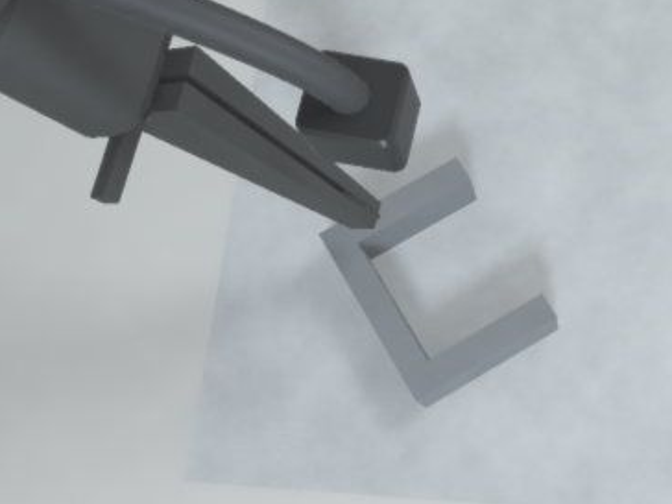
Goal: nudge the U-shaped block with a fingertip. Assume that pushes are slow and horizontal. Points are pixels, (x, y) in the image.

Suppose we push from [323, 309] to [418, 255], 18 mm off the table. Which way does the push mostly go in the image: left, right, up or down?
right

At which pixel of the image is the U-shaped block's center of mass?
[424, 292]

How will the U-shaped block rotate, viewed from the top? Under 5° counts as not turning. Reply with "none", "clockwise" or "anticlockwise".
clockwise
